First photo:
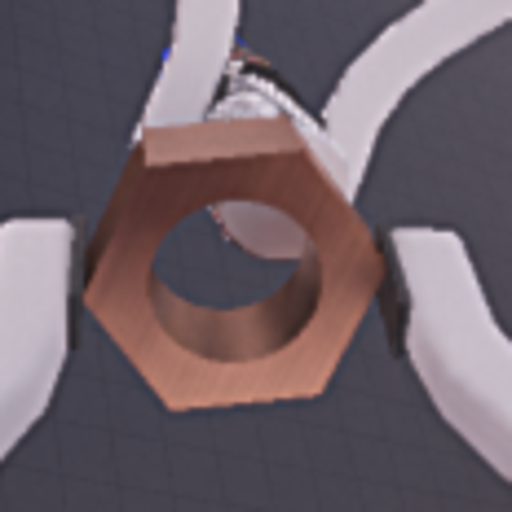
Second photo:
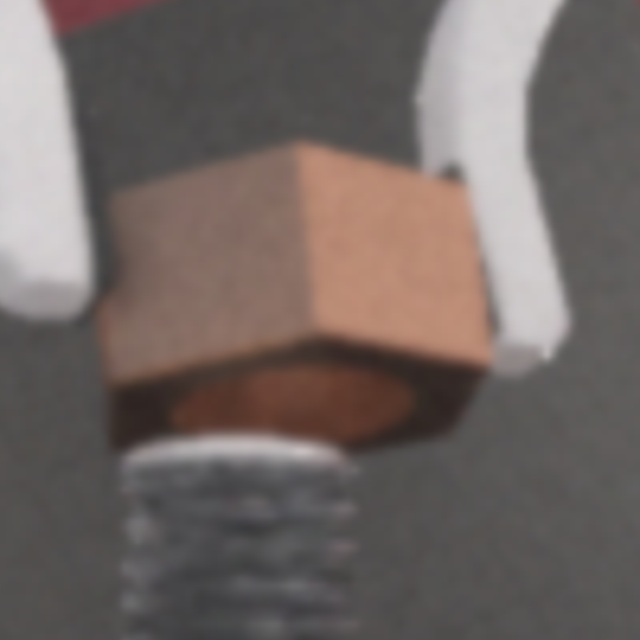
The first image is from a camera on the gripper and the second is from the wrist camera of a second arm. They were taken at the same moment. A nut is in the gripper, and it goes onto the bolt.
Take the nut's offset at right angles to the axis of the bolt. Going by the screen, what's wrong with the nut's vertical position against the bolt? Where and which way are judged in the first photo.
It's low
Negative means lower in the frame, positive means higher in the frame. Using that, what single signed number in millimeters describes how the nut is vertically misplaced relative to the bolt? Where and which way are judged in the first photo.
-4 mm
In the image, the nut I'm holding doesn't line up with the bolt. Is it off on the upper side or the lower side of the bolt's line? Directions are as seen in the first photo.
lower
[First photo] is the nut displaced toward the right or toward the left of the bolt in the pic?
toward the left
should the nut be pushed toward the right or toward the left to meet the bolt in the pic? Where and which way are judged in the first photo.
toward the right
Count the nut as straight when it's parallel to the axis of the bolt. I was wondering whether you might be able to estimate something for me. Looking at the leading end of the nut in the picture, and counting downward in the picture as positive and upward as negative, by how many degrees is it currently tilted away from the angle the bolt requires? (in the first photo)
-8.0°
